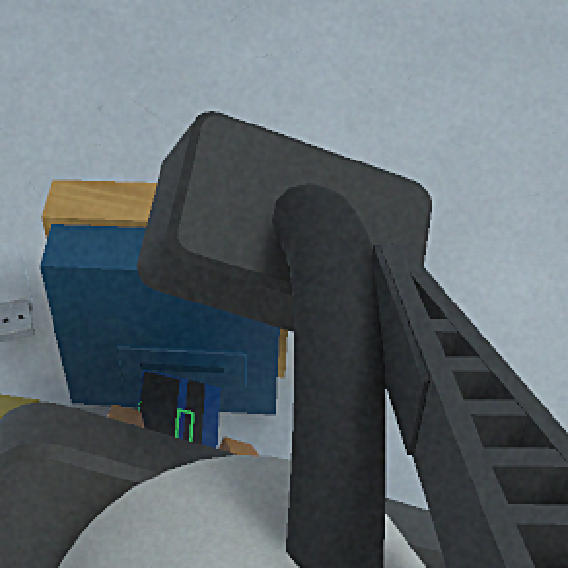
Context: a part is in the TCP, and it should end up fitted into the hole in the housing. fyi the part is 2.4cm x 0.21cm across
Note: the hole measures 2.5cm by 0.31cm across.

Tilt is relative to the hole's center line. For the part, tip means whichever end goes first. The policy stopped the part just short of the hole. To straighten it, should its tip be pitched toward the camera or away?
Its tip should be pitched away from the camera.

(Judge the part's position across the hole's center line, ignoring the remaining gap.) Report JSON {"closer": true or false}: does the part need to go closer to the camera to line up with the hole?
{"closer": true}

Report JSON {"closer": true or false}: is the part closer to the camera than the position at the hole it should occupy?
{"closer": false}

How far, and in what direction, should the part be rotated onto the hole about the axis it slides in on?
22.1 degrees counterclockwise

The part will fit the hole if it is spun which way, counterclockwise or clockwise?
counterclockwise

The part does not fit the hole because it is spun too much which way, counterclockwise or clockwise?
clockwise
